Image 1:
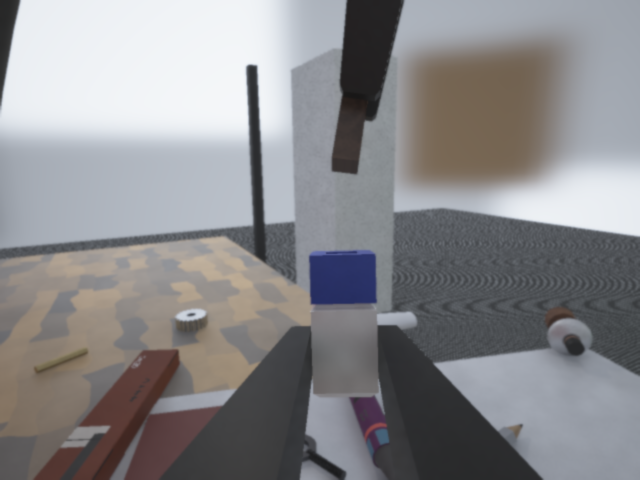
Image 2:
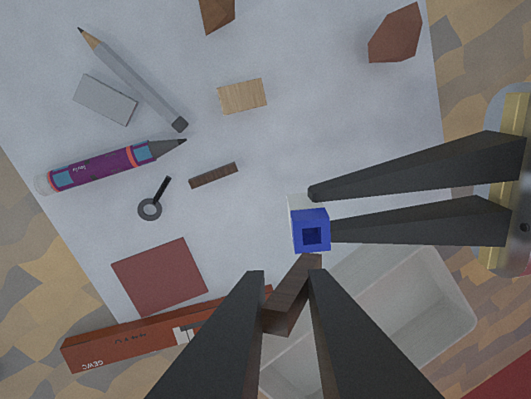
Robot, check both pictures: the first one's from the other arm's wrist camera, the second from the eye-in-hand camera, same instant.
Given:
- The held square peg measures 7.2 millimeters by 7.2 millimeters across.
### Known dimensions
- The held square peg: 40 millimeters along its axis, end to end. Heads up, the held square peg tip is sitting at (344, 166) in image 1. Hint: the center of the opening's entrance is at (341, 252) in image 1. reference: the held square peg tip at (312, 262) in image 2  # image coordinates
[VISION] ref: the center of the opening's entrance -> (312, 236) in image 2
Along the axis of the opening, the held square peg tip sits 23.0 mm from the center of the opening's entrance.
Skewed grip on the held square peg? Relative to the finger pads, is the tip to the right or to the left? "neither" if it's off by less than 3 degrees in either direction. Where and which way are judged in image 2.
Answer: Right
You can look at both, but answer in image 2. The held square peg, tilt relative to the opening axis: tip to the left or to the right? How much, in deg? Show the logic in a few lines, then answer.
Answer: Tip at (312, 262)
30 mm back along its center line: (286, 302)
If it were straight, that would be at (327, 319)
The difference has a component of 34.8 px to the left
At about 3.5 px/mm, that's 34.8 / 3.5 = 9.9 mm
Its tail end leans asin(9.9 / 30) = 19° that way, so its tip points to the right
Answer: Right, 19 degrees
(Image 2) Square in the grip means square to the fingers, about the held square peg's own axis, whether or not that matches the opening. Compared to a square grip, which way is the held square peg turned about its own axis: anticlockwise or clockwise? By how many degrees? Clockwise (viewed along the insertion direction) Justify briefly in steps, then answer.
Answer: Across its tip, its midline runs from (302, 261) to (321, 263)
Square in the fingers, that would run from (302, 261) to (321, 263)
So it's rolled about 0°
Answer: 0 degrees
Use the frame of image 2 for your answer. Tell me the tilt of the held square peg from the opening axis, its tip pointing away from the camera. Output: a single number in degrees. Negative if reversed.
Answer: 14
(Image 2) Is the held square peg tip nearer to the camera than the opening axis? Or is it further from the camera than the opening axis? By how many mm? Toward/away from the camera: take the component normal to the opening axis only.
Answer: Nearer, 2.1 mm
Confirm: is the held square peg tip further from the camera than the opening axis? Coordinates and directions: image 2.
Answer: No
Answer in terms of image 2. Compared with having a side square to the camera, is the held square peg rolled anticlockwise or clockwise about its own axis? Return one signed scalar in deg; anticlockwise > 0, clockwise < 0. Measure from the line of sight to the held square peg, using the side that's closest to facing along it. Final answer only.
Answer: 30
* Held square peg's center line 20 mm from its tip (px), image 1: (354, 105)
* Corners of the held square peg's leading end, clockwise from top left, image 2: (302, 252), (321, 254), (322, 272), (303, 270)
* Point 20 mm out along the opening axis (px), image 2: (319, 260)
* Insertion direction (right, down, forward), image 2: [-0.03, -0.36, 0.93]
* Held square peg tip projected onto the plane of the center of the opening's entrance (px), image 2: (304, 234)
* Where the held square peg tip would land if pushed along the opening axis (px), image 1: (347, 251)
